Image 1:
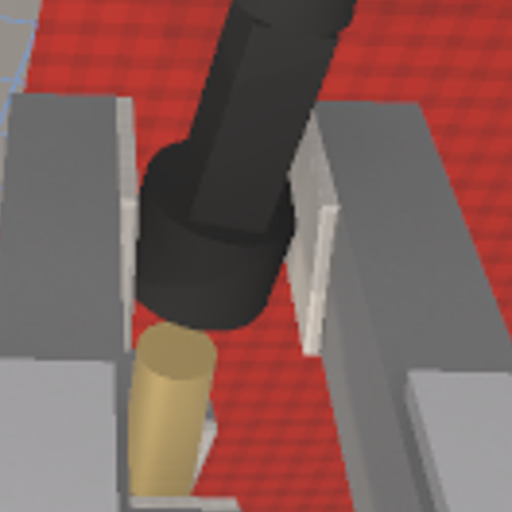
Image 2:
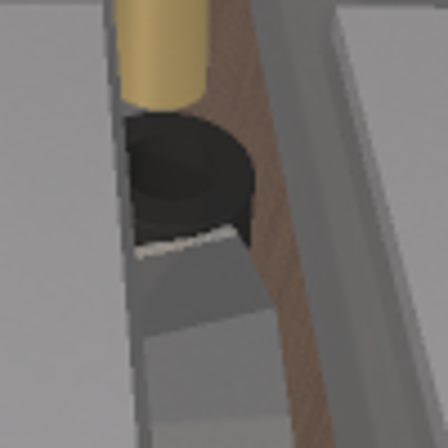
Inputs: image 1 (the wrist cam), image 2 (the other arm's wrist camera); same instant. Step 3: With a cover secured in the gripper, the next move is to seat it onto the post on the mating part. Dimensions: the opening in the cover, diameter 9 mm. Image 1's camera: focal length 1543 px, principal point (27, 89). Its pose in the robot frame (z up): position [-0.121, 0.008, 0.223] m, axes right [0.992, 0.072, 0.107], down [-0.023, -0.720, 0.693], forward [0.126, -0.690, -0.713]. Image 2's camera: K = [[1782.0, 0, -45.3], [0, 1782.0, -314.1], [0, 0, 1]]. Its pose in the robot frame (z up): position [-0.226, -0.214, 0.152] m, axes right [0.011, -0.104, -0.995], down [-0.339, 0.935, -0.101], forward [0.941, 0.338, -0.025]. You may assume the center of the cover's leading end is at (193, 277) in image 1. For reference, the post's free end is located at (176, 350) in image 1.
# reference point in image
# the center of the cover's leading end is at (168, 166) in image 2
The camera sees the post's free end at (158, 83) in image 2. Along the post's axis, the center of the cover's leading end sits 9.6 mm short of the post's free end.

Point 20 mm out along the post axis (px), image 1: (199, 210)
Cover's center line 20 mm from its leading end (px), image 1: (244, 130)
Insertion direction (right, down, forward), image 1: [-0.06, 0.80, 0.60]
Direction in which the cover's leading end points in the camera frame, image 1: [-0.19, 0.79, 0.58]
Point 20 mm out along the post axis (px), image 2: (155, 264)
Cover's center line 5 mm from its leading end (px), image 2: (166, 206)
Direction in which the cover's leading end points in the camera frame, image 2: [-0.01, -0.89, -0.46]
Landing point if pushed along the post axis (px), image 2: (170, 77)
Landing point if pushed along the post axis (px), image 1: (182, 342)

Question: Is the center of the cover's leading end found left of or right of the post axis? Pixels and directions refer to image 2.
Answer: Right

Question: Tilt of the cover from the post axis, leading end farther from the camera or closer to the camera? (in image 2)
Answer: Closer

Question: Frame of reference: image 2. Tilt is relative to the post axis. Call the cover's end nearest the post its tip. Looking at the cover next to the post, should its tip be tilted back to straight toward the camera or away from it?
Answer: Its tip should be tilted back away from the camera.

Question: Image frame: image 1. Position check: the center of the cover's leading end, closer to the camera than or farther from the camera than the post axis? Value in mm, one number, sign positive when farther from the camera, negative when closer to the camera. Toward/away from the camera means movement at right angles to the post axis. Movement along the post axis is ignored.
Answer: 1
